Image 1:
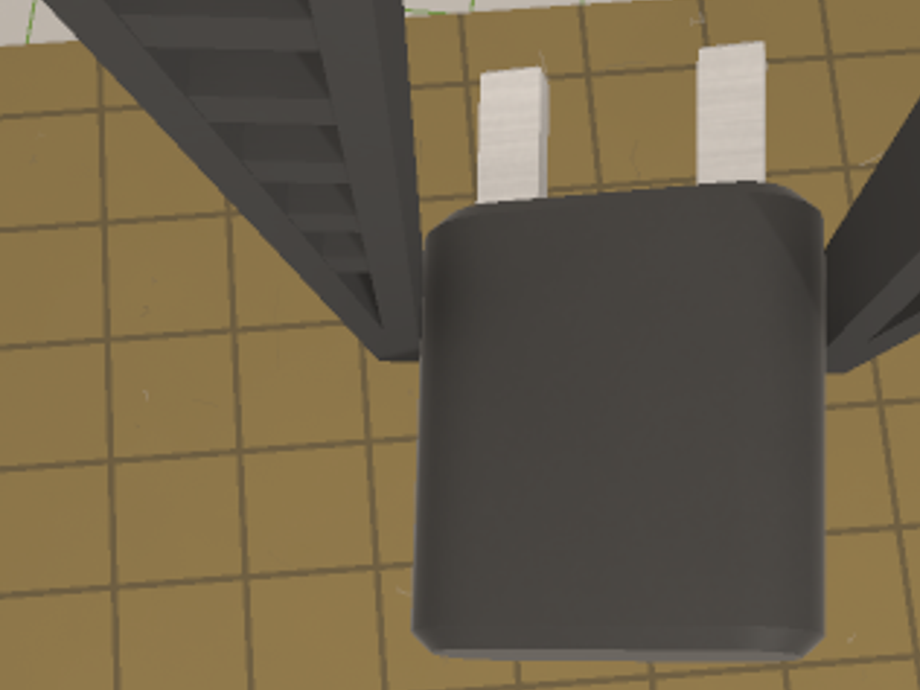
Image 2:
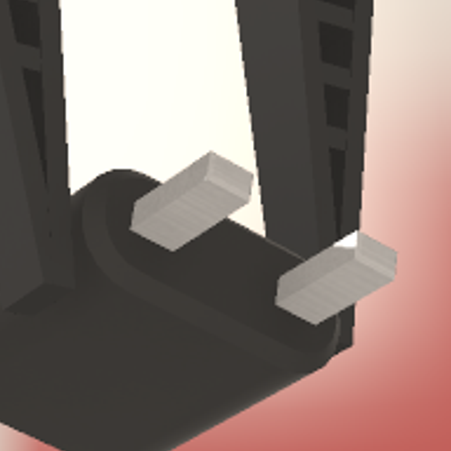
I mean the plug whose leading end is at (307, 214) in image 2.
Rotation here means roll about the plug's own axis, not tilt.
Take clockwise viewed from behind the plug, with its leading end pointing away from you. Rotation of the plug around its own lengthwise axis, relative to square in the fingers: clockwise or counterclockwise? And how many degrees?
15 degrees counterclockwise
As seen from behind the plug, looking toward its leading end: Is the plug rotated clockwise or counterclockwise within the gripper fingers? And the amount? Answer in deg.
15 degrees counterclockwise
